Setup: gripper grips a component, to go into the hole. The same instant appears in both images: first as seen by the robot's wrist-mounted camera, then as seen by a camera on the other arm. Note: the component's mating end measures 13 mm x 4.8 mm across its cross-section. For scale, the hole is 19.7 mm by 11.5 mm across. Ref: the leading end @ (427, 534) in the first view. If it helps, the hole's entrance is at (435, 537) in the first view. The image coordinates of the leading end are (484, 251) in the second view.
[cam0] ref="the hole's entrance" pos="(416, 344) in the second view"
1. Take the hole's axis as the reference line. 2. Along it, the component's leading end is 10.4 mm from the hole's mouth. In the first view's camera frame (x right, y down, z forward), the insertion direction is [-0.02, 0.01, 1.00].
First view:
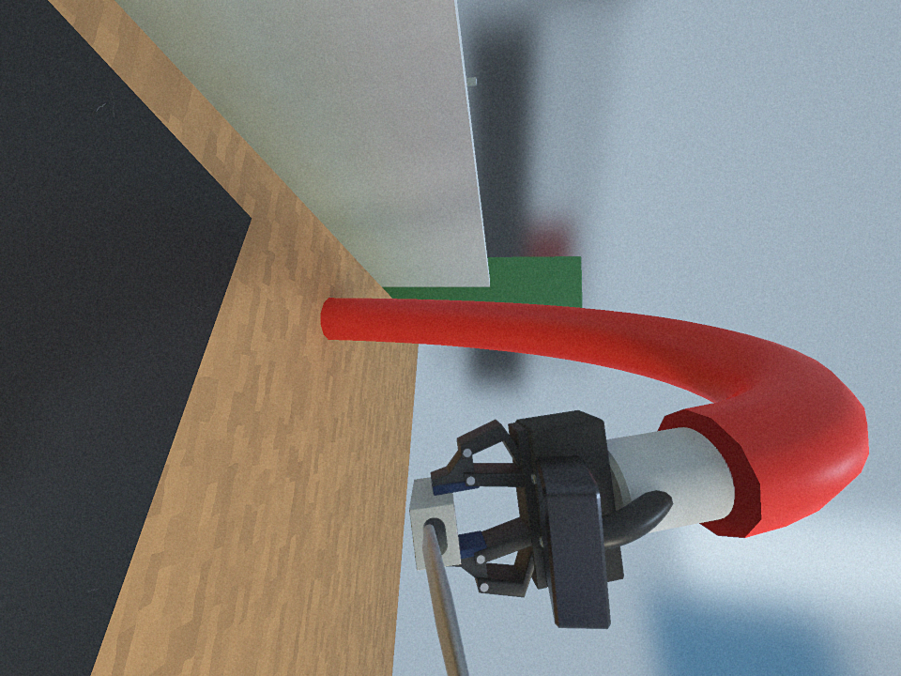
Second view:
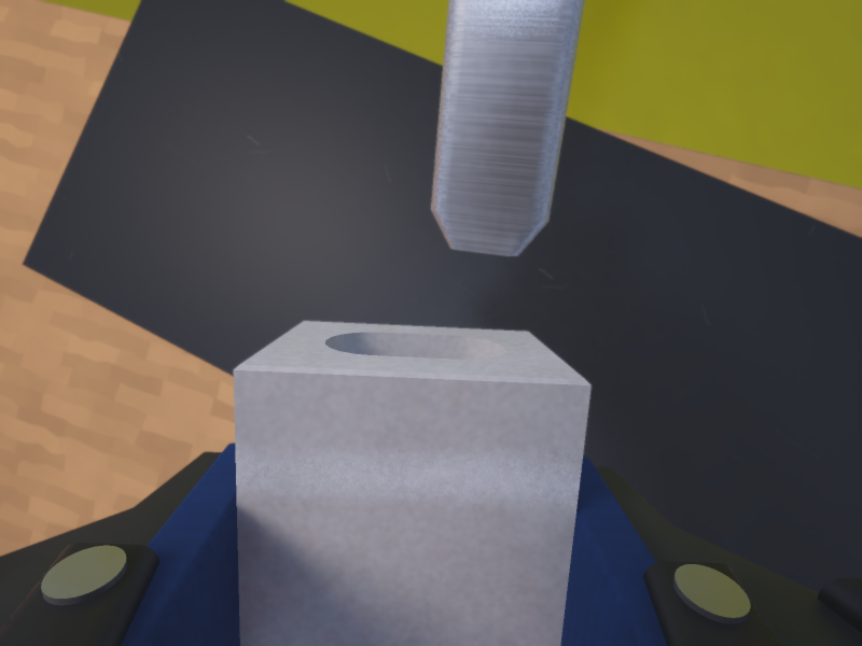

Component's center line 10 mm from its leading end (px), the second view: (495, 157)
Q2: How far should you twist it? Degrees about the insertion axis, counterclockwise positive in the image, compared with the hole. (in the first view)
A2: +13.1
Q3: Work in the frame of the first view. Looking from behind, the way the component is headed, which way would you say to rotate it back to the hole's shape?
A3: Counterclockwise.
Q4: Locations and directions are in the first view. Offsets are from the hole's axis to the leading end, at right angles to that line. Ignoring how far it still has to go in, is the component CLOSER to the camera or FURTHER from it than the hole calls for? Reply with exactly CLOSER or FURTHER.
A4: CLOSER
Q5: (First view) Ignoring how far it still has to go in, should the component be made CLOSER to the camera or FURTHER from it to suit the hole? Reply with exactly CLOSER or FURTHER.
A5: FURTHER
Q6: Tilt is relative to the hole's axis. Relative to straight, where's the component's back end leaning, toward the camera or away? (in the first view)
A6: It's leaning toward the camera.
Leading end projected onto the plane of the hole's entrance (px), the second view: (477, 341)
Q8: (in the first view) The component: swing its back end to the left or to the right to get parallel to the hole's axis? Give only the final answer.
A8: Left
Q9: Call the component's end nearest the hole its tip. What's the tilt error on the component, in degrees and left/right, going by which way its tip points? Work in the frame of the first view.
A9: 7.4° left
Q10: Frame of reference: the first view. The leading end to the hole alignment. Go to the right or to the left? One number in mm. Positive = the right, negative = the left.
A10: 3.8
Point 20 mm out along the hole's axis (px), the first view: (434, 561)
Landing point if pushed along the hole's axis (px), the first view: (427, 523)
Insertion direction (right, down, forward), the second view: [-0.05, 0.98, 0.18]
